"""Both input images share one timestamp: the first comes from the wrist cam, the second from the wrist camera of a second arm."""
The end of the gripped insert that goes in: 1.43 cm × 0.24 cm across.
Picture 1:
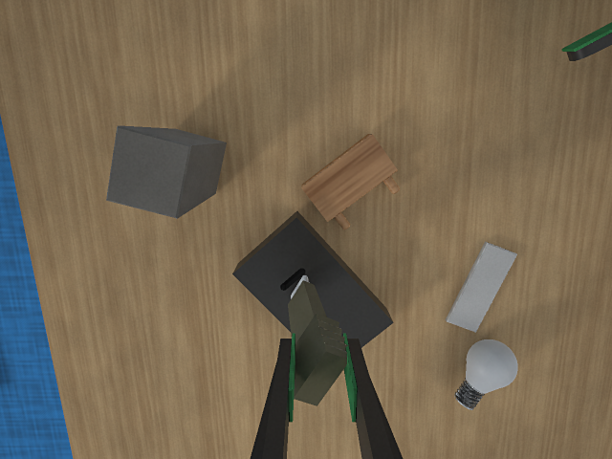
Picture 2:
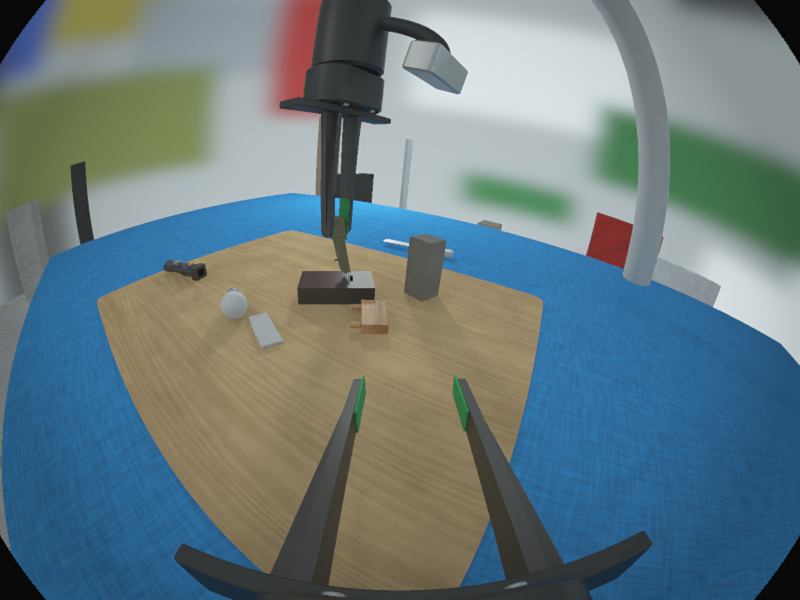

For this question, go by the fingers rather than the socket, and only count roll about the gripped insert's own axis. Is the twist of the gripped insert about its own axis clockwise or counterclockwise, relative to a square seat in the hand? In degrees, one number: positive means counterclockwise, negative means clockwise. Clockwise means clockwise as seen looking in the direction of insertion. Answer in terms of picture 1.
-30.1
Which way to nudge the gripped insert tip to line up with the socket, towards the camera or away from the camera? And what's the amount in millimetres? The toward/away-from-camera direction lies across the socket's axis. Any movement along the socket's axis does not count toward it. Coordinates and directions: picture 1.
Towards, 3.1 mm
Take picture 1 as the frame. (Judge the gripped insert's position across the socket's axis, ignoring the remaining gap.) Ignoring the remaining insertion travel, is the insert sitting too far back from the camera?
Yes.
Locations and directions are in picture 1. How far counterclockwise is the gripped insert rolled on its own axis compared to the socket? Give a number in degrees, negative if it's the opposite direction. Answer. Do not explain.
18.8
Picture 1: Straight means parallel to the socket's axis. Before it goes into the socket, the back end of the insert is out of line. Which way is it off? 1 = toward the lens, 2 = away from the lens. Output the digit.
2
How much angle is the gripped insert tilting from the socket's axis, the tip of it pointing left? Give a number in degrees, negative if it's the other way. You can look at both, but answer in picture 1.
8.7
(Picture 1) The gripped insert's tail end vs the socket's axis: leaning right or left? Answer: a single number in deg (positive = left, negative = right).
-8.7
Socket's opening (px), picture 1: (292, 279)
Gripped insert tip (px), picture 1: (298, 286)
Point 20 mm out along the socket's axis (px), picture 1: (291, 296)
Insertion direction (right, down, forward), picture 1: [0.00, -0.24, 0.97]
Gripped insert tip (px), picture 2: (346, 277)
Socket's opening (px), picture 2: (351, 278)
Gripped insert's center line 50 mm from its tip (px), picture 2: (336, 228)
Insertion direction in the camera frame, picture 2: [-0.09, 0.89, 0.46]
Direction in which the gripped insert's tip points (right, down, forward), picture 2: [0.12, 0.87, 0.49]
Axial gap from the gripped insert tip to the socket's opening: 1.0 mm
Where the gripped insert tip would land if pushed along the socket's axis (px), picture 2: (346, 278)
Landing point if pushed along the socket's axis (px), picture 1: (298, 285)
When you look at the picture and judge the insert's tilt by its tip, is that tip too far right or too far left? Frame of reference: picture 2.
The tip is too far right.
